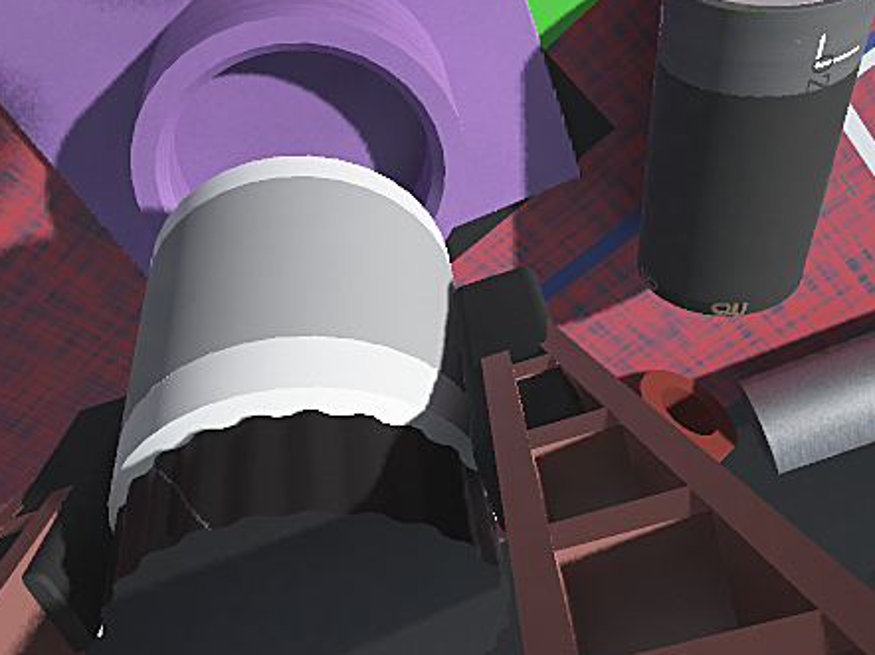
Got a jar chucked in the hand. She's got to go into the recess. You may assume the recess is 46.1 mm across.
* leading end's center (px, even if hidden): (303, 279)
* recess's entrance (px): (303, 184)
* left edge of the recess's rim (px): (168, 183)
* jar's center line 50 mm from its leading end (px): (309, 555)
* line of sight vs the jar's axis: 38.3°
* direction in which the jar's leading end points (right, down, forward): [-0.09, -0.72, 0.69]
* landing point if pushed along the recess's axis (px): (301, 185)
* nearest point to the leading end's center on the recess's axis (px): (305, 278)
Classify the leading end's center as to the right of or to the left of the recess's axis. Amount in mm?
left, 0.4 mm
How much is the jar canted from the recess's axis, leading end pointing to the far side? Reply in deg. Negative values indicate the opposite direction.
0.0
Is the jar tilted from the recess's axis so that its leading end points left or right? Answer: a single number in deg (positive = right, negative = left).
0.0
